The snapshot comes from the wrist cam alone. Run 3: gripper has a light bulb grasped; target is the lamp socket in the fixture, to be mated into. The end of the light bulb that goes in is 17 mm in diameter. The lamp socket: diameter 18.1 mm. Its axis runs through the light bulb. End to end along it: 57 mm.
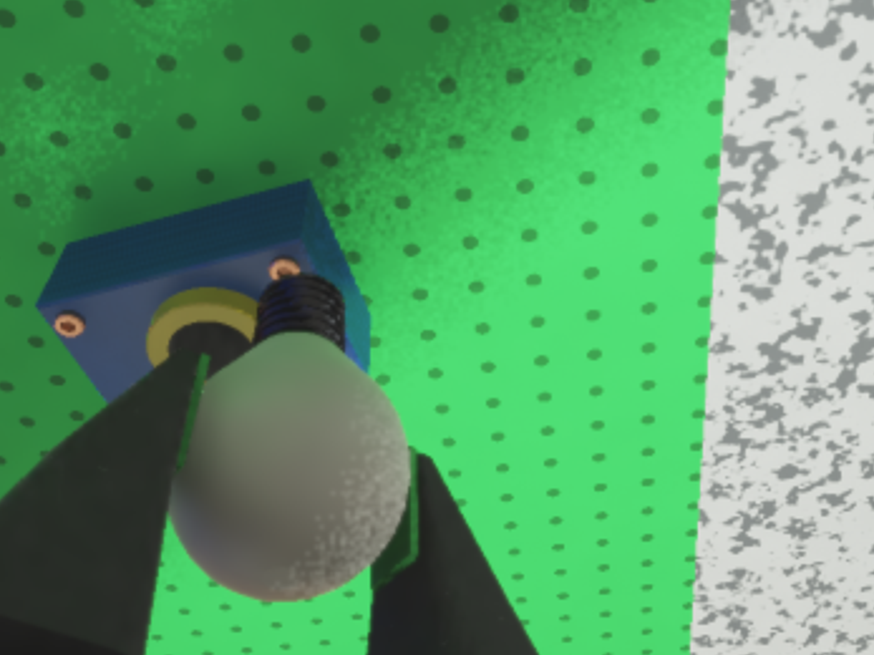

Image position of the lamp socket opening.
(211, 352)

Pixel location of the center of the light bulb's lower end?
(302, 304)

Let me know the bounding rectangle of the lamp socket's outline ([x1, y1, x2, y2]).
[167, 320, 255, 382]

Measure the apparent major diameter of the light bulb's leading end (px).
81

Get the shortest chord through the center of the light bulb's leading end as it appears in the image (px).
62

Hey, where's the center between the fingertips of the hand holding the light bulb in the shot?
(297, 421)

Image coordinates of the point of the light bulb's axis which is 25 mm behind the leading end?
(294, 402)

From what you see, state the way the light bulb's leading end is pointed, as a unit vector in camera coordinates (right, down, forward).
[-0.07, -0.55, 0.83]

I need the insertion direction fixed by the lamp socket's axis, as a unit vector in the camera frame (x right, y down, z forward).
[-0.02, -0.57, 0.82]

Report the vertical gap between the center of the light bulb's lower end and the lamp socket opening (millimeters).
7.6

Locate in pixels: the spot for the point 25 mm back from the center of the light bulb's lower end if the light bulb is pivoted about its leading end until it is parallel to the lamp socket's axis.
(288, 405)

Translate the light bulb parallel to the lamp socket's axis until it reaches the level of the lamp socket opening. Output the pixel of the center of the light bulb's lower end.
(305, 278)

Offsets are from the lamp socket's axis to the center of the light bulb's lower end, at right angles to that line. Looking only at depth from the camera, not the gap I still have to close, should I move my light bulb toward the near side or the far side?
Toward the far side.

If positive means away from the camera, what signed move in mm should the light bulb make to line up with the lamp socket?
+24.4 mm

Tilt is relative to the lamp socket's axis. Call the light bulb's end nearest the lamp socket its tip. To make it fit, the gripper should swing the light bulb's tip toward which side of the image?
Right

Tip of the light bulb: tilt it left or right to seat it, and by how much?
Right by 1.9°

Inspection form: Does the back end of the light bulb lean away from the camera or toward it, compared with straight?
The back end leans 1.9° toward the camera.

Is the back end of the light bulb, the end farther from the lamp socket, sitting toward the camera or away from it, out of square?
Toward the camera

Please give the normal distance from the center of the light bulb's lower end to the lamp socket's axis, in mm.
29.0
